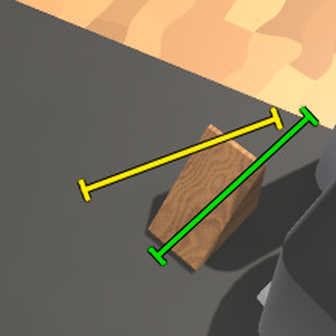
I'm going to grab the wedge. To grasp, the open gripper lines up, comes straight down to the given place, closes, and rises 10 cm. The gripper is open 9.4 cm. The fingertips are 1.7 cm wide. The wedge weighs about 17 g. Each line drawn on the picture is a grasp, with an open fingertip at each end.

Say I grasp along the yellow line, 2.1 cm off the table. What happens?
It slips out as the fingers close.
